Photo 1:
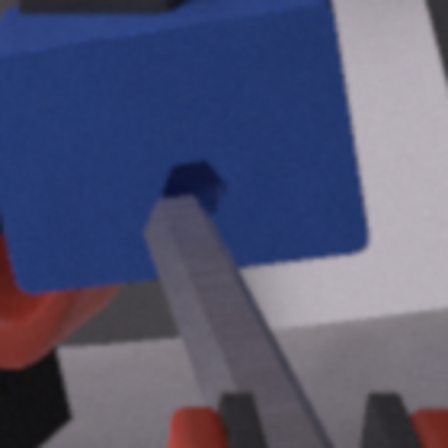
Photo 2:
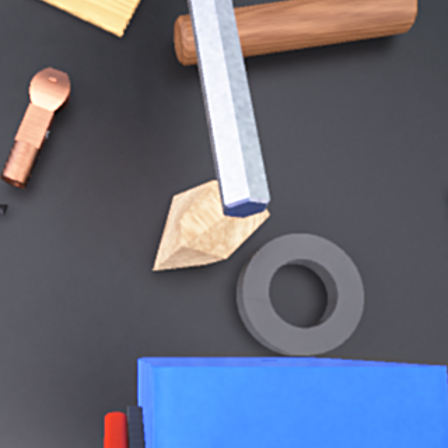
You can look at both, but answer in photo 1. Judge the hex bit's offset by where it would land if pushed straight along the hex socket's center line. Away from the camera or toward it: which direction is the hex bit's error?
Toward the camera.
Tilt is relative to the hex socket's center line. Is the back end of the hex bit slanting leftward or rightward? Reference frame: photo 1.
It slants rightward.
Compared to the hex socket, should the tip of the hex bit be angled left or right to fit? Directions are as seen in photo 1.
Right.
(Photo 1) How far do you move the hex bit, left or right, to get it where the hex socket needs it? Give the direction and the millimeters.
1.3 mm right
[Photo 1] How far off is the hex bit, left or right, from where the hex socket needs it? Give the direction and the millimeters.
1.3 mm left
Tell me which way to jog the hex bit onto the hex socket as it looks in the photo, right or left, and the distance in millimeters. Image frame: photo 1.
Right, 1.3 millimeters
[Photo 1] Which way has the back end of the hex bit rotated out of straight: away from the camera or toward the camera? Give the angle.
Toward the camera, 8.5°
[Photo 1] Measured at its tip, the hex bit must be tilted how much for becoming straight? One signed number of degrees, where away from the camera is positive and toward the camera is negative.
-8.5°
